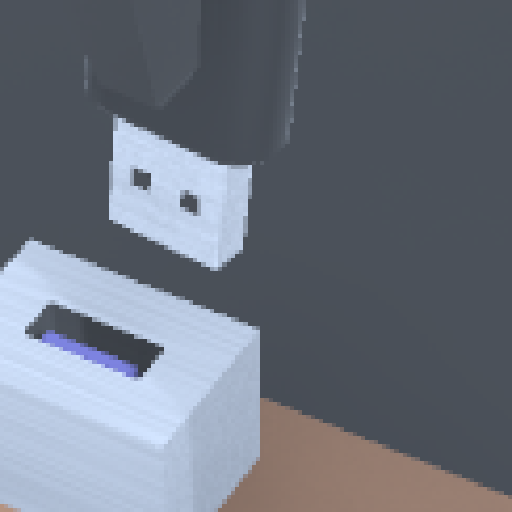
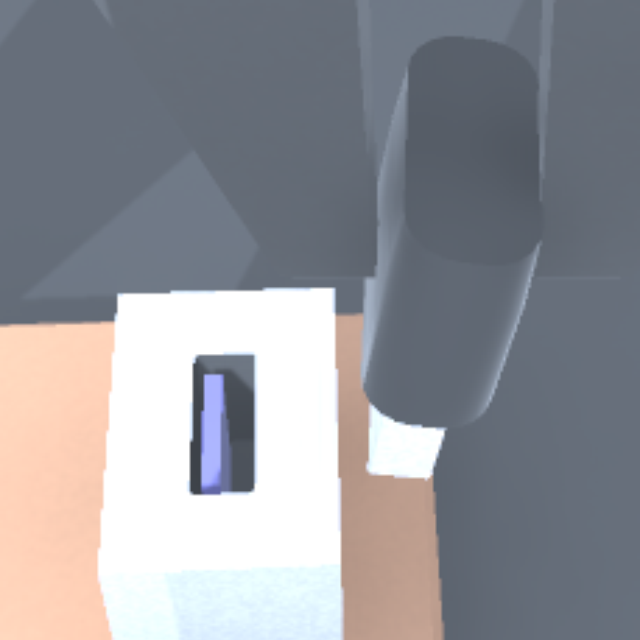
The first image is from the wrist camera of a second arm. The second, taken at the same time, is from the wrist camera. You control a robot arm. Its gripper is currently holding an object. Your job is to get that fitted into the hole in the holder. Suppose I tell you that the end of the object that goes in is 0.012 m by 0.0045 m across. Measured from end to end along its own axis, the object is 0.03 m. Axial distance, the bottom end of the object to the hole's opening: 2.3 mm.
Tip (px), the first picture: (175, 235)
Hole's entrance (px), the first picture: (94, 340)
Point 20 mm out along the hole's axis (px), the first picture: (82, 155)
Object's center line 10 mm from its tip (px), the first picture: (184, 136)
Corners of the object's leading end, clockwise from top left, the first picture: (106, 220), (135, 198), (244, 249), (216, 272)
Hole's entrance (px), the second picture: (223, 421)
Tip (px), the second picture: (400, 405)
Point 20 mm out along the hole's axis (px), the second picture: (205, 252)
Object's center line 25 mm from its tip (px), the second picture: (460, 194)
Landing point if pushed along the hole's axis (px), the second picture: (400, 423)
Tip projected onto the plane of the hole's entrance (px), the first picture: (175, 255)
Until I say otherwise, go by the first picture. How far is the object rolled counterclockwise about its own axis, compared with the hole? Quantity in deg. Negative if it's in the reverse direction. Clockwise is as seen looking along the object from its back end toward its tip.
-4
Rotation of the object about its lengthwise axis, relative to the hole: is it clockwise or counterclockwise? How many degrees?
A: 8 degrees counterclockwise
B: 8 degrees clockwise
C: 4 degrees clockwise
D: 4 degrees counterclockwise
C
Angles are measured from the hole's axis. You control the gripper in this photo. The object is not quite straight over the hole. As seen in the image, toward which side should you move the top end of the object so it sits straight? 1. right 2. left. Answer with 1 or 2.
2
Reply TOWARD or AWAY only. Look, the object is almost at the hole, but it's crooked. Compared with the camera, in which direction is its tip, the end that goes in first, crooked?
TOWARD
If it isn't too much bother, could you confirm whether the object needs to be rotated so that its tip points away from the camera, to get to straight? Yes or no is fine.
Yes
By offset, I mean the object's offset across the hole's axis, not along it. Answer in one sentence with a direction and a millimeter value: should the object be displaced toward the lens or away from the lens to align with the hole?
It should be displaced 10.5 mm toward the lens.
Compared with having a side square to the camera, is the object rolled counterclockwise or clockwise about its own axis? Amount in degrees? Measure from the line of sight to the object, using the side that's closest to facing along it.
Clockwise, 31 degrees
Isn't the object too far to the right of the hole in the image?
Yes
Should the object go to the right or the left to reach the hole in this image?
The left
